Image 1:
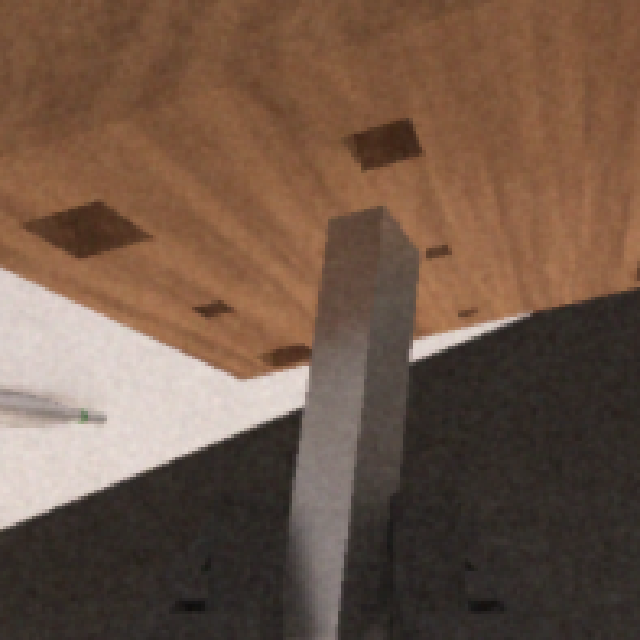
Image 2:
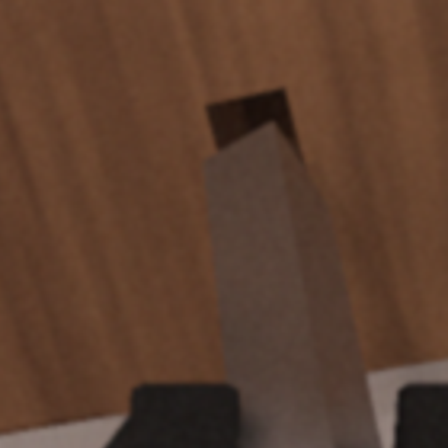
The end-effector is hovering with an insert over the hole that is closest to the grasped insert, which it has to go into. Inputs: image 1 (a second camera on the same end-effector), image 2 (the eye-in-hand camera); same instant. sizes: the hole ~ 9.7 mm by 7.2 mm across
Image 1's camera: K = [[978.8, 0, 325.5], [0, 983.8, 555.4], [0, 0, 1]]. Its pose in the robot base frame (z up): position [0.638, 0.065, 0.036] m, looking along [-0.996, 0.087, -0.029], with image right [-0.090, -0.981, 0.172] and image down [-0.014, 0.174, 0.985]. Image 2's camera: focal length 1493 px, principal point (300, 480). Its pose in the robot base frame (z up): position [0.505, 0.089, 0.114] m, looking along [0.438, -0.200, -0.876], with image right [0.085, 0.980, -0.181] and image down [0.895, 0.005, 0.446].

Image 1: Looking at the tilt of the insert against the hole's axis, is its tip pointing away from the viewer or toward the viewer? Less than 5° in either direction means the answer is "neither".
away
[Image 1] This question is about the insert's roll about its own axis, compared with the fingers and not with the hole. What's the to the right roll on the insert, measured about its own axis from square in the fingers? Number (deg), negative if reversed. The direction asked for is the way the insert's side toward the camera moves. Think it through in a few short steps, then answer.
Across its tip, its midline runs from (349, 242) to (403, 230)
Square in the fingers, that would run from (345, 233) to (406, 239)
So it's rolled about 29° to the left
=> -29
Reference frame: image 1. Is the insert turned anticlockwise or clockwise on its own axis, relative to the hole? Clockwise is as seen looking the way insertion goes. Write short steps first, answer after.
Across its tip, its midline runs from (349, 242) to (403, 230)
Matched to the hole, that would run from (346, 238) to (405, 234)
So it's rolled about 14° anticlockwise
=> anticlockwise
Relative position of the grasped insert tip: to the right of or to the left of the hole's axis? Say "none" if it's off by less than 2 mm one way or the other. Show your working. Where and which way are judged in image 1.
Tip at (375, 236), hole at (384, 146)
Gap along the axis ≈ 9.2 mm
Pushed straight in, it lands at (360, 150)
Its miss has a component of 24.1 px to the left
Scale that way ≈ 9.62 px/mm
Offset = 24.1 / 9.62 = 2.5 mm
=> left
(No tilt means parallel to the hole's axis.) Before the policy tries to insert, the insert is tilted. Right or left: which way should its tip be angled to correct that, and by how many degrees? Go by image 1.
Left, 14 degrees
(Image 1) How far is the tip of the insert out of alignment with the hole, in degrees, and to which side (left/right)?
14 degrees, right
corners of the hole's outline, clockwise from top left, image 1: (340, 137), (409, 117), (424, 154), (361, 172)
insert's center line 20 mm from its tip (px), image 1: (355, 412)
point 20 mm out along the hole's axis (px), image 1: (417, 333)
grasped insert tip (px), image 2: (266, 183)
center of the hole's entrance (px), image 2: (259, 152)
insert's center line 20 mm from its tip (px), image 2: (291, 332)
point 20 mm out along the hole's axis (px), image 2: (203, 222)
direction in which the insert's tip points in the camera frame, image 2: [-0.10, -0.66, 0.74]
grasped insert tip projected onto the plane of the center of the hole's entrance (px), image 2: (288, 153)
